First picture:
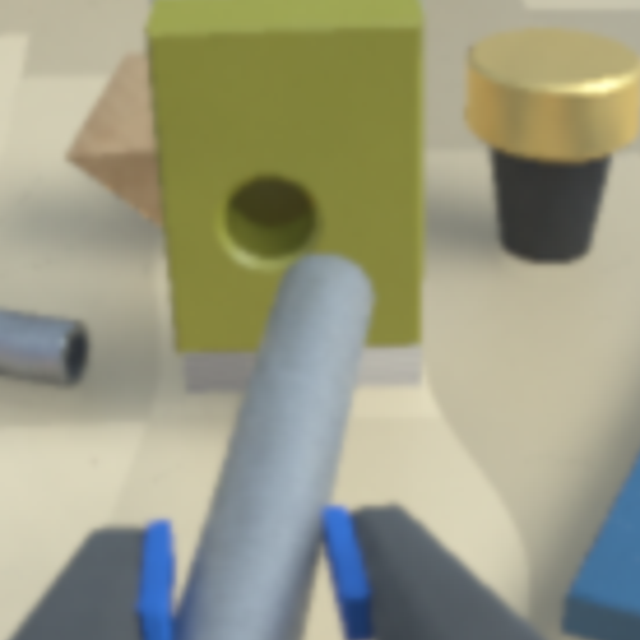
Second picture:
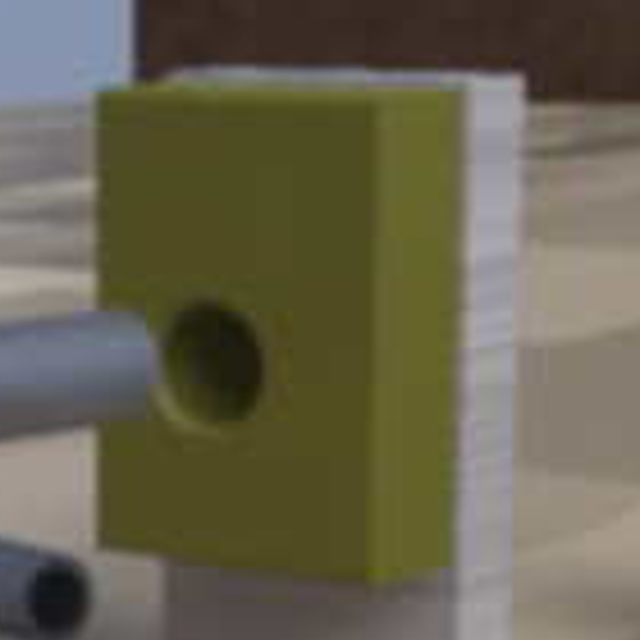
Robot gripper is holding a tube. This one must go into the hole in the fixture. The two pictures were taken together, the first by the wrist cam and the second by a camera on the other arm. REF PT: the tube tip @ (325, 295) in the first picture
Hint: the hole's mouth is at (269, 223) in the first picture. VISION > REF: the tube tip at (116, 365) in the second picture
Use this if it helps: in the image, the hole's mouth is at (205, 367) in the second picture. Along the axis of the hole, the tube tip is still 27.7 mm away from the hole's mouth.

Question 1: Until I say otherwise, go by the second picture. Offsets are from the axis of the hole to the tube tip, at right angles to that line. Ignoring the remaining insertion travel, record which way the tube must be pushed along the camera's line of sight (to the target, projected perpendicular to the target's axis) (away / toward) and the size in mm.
Away, 8.4 mm
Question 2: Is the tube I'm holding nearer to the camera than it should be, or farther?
It's nearer than it should be.
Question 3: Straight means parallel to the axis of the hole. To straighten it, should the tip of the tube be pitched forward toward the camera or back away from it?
The tip should be pitched back away from the camera.
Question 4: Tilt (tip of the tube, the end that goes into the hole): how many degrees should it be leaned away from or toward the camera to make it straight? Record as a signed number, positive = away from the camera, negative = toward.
8.0°
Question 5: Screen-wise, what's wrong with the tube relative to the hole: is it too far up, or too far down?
It's too far up on the screen.
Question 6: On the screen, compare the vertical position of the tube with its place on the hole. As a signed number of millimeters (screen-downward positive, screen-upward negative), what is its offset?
-1.9 mm
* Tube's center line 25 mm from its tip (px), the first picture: (295, 412)
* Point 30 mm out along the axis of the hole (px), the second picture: (41, 399)
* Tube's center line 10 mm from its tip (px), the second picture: (46, 375)
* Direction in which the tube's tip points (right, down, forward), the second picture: [0.72, -0.16, 0.68]
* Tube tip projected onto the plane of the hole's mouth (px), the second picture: (266, 337)
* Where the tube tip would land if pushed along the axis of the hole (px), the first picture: (323, 197)
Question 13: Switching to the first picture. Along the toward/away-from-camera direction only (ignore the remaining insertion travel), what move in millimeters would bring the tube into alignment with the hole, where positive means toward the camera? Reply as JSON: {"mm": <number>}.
{"mm": -4.2}
